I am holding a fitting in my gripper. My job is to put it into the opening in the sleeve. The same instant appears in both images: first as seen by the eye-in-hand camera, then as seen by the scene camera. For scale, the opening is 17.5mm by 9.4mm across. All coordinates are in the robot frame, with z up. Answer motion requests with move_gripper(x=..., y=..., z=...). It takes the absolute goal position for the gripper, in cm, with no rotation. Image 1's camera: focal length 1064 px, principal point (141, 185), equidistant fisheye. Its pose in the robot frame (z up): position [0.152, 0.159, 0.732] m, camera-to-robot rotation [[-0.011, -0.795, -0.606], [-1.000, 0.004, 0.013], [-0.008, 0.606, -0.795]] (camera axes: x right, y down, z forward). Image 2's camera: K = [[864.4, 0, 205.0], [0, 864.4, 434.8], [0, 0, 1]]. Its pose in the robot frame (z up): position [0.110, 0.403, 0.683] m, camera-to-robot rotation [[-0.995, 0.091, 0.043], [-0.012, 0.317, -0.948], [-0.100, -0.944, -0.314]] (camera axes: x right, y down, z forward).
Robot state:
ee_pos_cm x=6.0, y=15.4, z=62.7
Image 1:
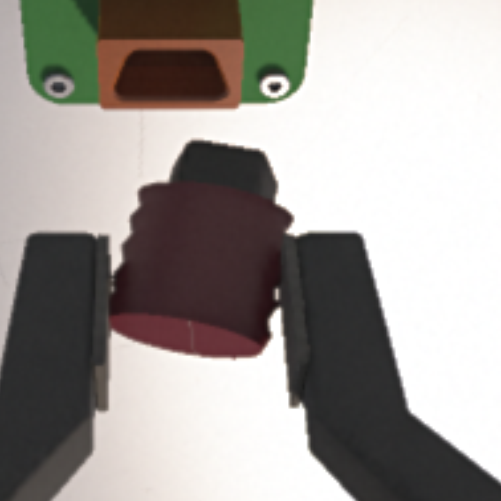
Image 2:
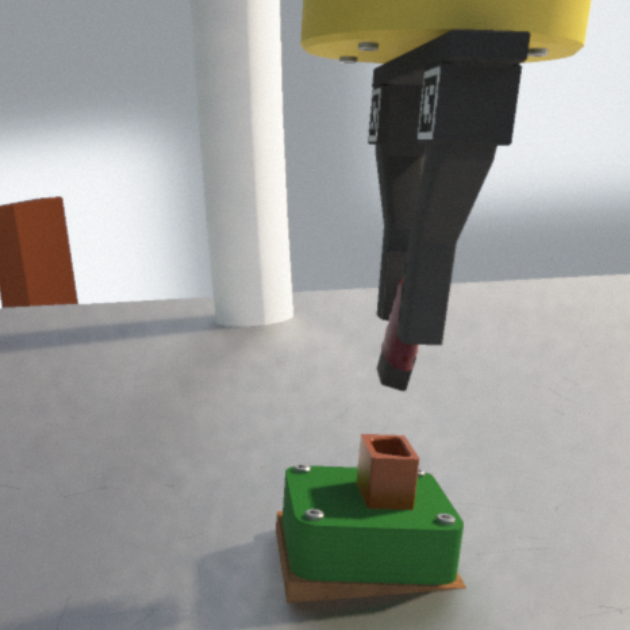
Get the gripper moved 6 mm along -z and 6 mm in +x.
move_gripper(x=6.6, y=15.4, z=62.1)
